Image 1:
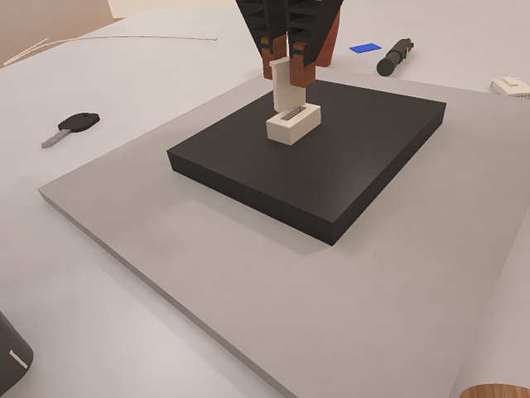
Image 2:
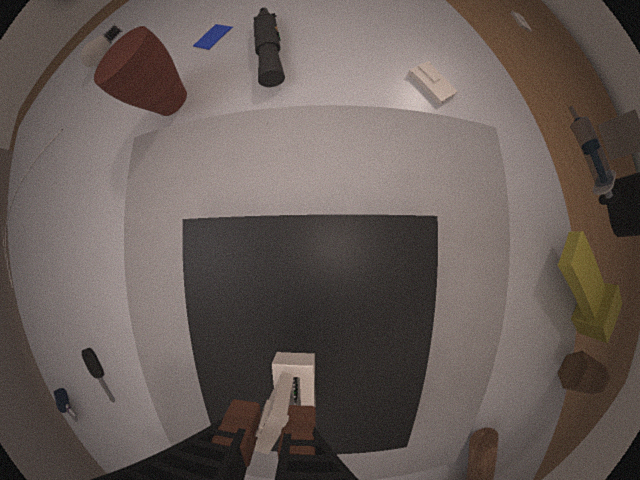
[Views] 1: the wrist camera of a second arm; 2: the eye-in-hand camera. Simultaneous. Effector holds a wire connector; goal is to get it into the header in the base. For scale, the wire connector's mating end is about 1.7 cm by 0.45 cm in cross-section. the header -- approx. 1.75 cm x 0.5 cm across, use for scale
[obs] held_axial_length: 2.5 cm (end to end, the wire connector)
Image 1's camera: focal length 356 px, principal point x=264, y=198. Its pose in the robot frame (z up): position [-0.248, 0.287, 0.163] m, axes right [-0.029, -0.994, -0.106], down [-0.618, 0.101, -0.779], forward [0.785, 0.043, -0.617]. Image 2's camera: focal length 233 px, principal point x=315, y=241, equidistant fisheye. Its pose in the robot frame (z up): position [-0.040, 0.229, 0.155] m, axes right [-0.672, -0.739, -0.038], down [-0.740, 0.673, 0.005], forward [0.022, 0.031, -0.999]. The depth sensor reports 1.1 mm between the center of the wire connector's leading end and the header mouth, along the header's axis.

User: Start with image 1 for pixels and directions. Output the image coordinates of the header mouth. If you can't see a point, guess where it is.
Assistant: x=293, y=113
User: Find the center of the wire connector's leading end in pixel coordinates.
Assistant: x=290, y=106
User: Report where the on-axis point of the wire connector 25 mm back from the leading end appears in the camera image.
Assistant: x=288, y=58
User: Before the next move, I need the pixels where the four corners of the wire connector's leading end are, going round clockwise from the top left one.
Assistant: x=274, y=109, x=301, y=101, x=306, y=104, x=278, y=112
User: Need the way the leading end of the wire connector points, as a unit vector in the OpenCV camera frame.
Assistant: [0.07, 0.77, 0.64]
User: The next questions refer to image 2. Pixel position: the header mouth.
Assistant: x=293, y=395
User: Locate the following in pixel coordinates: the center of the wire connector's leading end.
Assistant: x=280, y=389
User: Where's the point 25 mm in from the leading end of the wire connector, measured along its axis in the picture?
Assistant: x=268, y=436
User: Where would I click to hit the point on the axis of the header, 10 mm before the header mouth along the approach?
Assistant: x=290, y=411
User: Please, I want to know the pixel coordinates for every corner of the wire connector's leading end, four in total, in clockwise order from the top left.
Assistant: x=282, y=370, x=294, y=374, x=278, y=406, x=267, y=401
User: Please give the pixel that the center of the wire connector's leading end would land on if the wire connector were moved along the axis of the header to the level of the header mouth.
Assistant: x=280, y=387
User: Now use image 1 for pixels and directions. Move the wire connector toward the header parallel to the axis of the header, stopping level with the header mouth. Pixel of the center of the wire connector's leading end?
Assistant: x=290, y=108
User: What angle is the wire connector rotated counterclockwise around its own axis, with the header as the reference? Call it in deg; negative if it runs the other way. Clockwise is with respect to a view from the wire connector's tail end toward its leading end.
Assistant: -23
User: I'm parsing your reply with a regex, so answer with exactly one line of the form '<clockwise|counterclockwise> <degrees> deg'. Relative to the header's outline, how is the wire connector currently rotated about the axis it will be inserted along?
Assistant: clockwise 23 deg
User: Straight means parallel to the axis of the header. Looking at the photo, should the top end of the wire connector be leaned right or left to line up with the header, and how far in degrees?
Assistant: Left, 2°
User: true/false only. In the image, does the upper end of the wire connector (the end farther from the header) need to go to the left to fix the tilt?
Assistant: true
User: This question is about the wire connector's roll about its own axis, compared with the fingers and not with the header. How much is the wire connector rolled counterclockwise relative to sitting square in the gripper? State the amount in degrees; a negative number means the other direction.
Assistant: -23
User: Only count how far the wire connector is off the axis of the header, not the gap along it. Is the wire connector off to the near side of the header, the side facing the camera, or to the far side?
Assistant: far
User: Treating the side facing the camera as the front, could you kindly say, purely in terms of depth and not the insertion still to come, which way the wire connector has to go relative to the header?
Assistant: Toward the front
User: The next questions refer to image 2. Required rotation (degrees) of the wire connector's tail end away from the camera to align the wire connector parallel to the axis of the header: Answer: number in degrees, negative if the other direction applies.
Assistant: 1
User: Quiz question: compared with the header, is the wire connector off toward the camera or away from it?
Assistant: Toward it
